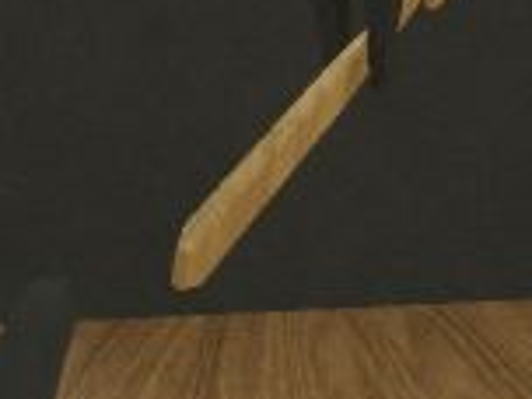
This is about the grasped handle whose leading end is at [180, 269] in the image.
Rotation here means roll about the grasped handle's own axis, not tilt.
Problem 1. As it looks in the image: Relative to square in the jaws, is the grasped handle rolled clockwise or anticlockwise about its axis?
Clockwise
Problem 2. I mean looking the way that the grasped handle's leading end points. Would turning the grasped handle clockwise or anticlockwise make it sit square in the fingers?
Clockwise
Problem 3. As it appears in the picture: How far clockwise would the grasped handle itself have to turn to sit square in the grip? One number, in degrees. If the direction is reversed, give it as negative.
-24
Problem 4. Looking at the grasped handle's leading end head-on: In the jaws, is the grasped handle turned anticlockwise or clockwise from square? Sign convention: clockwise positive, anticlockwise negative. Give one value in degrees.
+24
